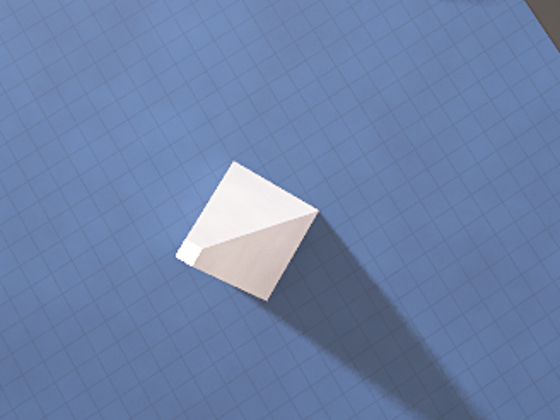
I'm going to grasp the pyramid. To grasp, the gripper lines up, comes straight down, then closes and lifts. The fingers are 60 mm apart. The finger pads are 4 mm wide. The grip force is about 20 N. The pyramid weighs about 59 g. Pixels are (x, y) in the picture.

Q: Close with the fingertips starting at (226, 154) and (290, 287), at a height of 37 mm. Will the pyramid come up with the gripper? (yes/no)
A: no
